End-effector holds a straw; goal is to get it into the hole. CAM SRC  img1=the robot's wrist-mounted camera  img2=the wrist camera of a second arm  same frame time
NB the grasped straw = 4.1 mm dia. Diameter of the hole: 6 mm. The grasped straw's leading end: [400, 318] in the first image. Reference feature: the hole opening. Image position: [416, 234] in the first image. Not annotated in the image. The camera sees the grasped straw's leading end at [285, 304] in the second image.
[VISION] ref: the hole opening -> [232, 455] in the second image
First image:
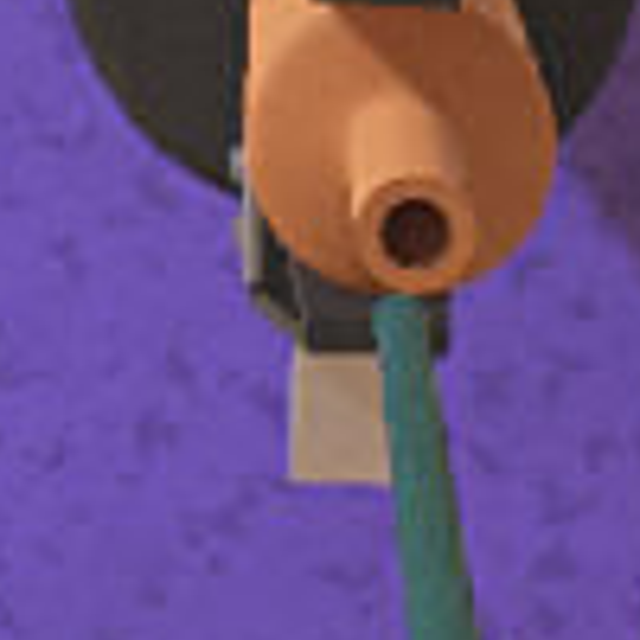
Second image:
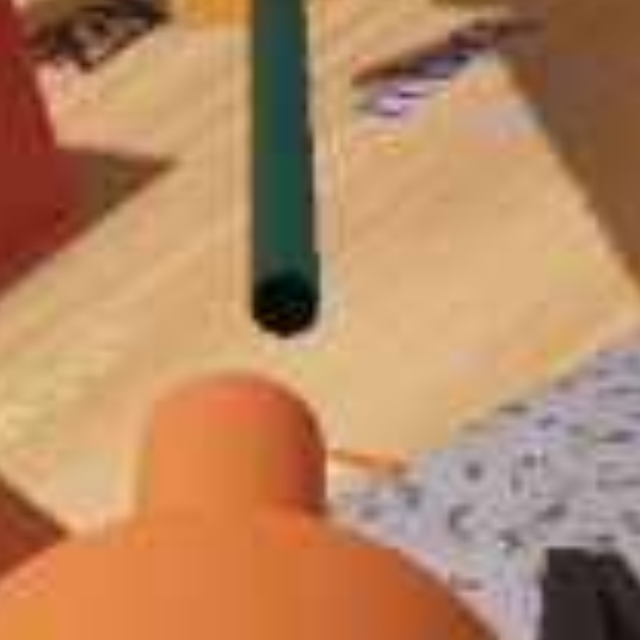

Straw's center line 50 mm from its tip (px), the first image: [427, 511]
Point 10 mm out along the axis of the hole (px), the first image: [420, 263]
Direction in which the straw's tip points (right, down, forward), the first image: [-0.15, -0.38, 0.91]
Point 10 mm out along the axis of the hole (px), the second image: [234, 377]
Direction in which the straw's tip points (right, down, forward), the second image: [0.07, 0.44, -0.90]
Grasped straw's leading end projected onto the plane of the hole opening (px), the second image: [286, 428]
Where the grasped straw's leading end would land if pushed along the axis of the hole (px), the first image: [394, 266]
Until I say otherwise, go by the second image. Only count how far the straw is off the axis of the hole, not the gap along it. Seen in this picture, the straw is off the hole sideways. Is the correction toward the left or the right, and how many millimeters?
Toward the left, 2.8 mm
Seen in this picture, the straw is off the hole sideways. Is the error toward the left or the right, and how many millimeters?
Toward the right, 2.8 mm
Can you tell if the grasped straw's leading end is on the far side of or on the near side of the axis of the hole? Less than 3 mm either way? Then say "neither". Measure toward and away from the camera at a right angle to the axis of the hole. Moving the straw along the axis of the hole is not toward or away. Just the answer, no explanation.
neither
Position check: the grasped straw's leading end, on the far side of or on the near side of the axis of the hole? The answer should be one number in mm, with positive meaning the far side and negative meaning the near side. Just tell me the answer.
-1.6
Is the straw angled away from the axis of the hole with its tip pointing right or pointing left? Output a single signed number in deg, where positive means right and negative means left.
0
